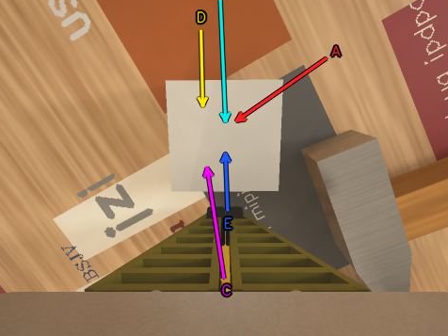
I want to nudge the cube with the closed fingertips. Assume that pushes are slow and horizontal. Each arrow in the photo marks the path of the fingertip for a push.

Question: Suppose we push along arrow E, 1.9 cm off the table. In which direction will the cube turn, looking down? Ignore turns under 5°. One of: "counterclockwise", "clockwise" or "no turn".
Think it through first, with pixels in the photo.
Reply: The push goes from (227, 210) to (225, 153).
In the photo, it goes mostly up.
The center of mass is at (224, 130).
The push's line passes through the center of mass.
Pushing up, through the center of mass, slides it with almost no turn.
Answer: no turn
